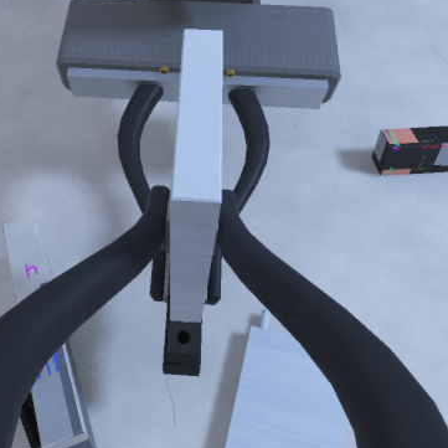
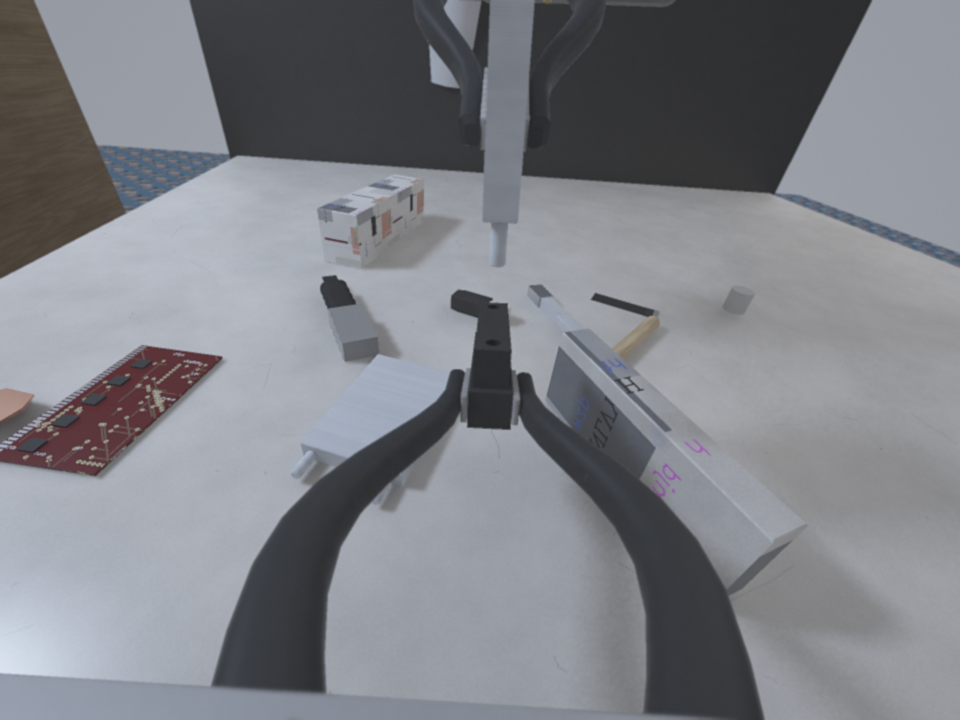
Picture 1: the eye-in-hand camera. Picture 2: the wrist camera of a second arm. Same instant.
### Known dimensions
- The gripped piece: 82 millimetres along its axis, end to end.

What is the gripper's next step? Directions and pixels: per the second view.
It's lined up and straight, so slide it straight in.
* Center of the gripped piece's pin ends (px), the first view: (187, 264)
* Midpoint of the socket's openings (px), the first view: (185, 290)
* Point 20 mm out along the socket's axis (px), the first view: (187, 269)
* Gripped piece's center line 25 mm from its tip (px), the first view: (190, 230)
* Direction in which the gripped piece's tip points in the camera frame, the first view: [0.00, 0.58, 0.82]
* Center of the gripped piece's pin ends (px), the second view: (497, 253)
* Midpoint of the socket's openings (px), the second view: (493, 322)
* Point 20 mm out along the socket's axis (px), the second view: (496, 265)
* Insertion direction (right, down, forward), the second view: [-0.04, 0.90, 0.44]
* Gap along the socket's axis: 23.7 mm
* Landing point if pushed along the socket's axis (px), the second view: (493, 322)
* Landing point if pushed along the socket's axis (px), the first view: (185, 290)
